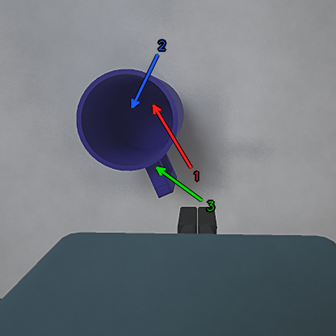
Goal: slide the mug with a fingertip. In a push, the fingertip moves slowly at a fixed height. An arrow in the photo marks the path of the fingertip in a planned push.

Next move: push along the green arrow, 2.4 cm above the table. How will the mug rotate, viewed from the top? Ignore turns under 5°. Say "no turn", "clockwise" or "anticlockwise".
clockwise
